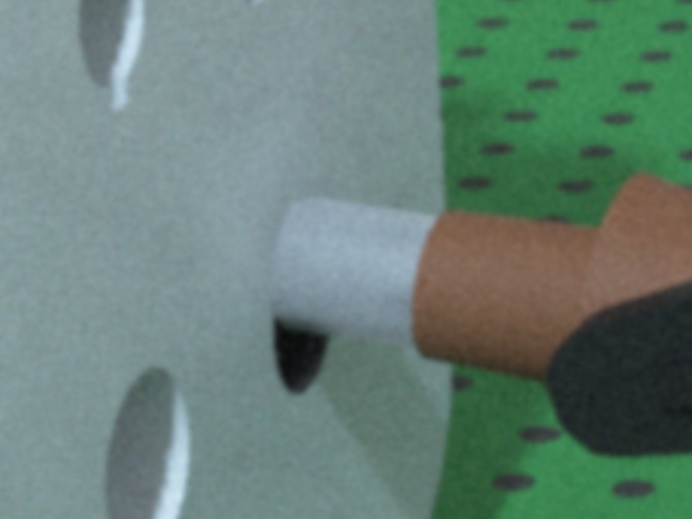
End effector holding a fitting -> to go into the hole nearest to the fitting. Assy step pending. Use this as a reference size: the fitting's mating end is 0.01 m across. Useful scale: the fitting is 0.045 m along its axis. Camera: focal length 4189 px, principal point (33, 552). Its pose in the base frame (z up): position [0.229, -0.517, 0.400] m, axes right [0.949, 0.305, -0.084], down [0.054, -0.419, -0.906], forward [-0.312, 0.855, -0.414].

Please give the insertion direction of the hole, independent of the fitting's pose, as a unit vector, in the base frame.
[-0.99, 0.14, 0.00]

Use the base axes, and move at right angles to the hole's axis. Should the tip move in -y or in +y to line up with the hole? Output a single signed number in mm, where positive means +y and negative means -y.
+1.8

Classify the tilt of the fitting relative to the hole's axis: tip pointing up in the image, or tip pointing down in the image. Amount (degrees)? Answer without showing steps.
Up, 4°

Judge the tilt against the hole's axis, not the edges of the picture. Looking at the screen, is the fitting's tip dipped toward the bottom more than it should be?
No

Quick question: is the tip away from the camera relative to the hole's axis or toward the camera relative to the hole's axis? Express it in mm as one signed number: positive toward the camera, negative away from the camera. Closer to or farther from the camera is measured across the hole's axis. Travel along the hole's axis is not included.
+3.8

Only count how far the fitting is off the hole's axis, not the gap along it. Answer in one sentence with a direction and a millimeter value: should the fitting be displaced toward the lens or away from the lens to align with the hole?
It should be displaced 3.8 mm away from the lens.

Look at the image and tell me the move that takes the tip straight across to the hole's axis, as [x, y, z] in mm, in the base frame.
[0.3, 1.8, -5.3]
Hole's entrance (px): (303, 317)
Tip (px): (295, 261)
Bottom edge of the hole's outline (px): (296, 388)
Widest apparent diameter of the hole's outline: 142 px
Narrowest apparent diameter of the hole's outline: 53 px
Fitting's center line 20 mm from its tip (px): (546, 302)
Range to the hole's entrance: 32.0 cm
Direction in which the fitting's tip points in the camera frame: [-0.90, -0.18, 0.41]

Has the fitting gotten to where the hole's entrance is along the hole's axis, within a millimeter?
Yes
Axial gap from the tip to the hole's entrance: 0.4 mm
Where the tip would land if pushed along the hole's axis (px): (290, 261)
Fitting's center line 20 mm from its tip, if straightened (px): (547, 284)
